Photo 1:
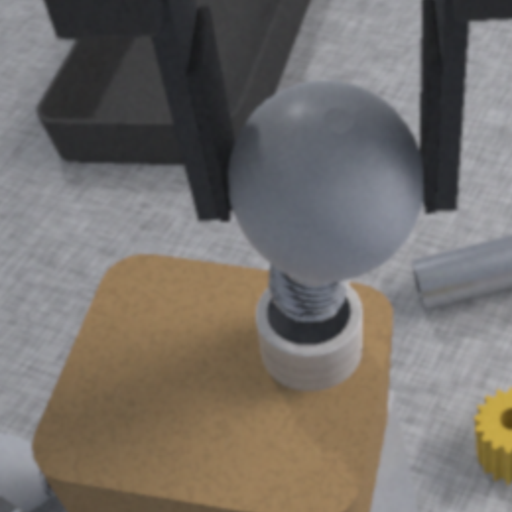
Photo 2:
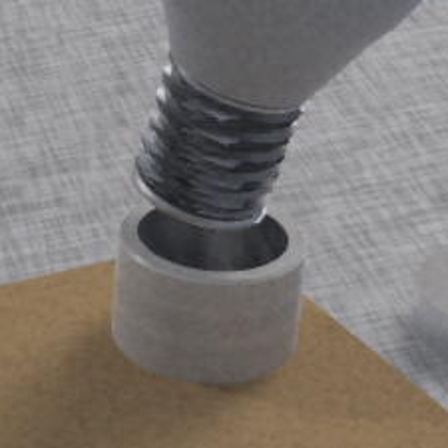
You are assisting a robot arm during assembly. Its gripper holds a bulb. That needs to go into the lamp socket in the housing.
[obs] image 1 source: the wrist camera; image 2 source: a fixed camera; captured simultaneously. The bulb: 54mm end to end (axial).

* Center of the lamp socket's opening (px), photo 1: [308, 311]
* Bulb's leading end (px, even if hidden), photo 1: [307, 288]
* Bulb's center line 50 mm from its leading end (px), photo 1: [335, 136]
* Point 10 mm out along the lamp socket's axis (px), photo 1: [306, 281]
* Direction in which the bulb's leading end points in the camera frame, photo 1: [-0.14, 0.36, 0.92]
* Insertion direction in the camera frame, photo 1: [0.00, 0.53, 0.85]
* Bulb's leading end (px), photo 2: [196, 194]
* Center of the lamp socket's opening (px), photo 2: [213, 234]
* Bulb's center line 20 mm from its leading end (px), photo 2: [249, 44]
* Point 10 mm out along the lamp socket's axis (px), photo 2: [220, 157]
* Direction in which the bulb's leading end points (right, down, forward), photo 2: [-0.31, 0.74, 0.59]
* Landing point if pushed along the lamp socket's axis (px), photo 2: [194, 224]
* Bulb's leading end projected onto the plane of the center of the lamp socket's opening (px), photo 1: [308, 300]
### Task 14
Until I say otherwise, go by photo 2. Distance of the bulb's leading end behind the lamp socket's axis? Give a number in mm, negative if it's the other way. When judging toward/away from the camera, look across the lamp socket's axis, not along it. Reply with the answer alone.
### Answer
2.0
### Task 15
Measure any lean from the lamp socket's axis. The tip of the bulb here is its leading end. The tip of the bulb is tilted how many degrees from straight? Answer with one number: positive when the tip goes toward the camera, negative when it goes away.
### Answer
-2°
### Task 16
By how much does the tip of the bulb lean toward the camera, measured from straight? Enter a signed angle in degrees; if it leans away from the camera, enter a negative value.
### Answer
-2°
